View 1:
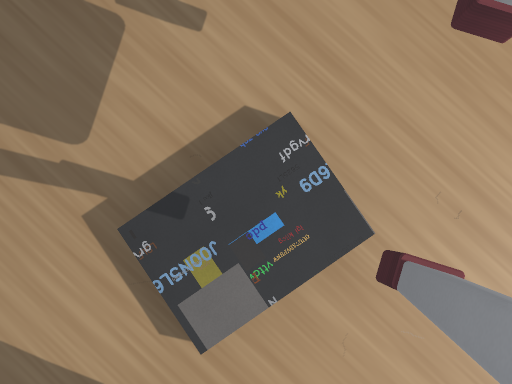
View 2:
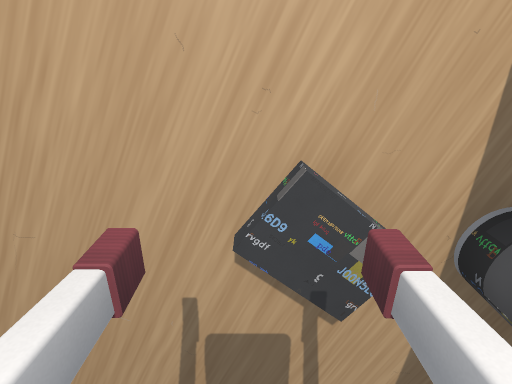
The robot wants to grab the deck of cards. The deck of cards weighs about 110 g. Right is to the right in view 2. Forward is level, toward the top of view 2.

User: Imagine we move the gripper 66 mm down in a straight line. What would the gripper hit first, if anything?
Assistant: Nothing
